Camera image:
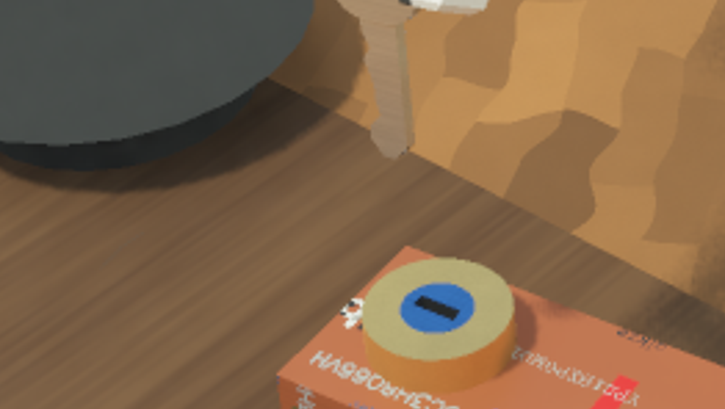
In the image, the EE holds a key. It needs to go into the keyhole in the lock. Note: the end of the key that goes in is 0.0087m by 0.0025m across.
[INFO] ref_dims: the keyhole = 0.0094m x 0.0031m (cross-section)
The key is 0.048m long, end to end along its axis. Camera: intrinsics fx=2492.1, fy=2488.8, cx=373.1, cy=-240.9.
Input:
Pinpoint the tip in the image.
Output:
[394, 155]

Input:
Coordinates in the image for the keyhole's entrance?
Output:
[437, 307]

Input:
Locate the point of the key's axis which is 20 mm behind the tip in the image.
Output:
[384, 55]

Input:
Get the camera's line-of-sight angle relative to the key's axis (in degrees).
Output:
64

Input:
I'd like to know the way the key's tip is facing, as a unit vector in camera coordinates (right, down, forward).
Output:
[0.09, 0.95, 0.29]

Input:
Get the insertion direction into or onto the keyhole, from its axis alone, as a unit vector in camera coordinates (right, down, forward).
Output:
[0.09, 0.88, 0.47]

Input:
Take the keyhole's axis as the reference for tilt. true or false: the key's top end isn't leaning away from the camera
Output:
false

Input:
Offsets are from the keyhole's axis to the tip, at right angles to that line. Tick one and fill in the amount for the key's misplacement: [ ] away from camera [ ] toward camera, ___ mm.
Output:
Toward camera, 7 mm

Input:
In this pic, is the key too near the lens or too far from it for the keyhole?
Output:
Too near
